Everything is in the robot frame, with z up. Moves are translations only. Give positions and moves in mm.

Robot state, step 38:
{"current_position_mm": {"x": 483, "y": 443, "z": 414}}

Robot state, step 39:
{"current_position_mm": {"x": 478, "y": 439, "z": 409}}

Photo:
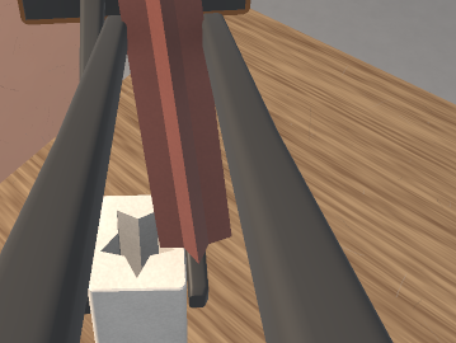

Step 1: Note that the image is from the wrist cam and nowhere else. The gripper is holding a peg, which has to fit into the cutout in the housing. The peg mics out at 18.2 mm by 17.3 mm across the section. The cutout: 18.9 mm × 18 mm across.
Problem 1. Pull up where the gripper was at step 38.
{"x": 483, "y": 443, "z": 414}
